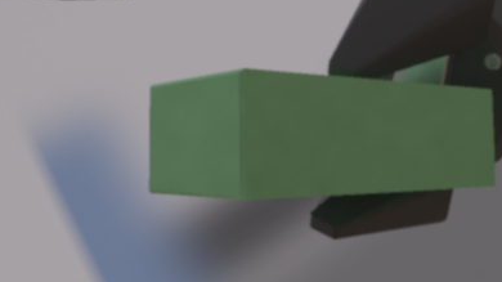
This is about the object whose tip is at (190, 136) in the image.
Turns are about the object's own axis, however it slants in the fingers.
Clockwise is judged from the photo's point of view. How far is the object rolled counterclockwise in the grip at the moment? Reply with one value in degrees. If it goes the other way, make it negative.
+29

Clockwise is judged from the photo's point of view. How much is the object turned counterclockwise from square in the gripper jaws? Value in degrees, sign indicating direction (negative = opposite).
+29

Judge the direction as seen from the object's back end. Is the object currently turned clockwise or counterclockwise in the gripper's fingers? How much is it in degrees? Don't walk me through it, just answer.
Clockwise, 29 deg
